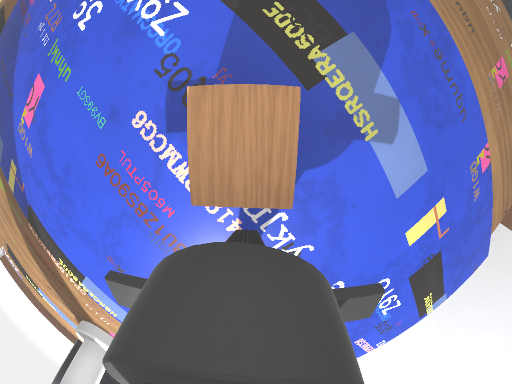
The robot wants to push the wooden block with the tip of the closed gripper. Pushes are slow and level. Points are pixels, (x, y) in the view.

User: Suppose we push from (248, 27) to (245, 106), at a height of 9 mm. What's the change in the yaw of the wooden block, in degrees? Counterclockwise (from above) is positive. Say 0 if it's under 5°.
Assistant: 0
